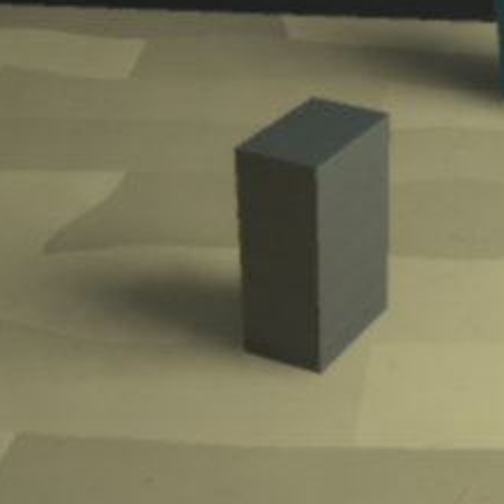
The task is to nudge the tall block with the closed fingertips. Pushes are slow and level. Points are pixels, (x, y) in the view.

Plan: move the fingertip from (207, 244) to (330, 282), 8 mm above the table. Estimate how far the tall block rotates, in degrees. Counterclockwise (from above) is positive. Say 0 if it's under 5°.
-29
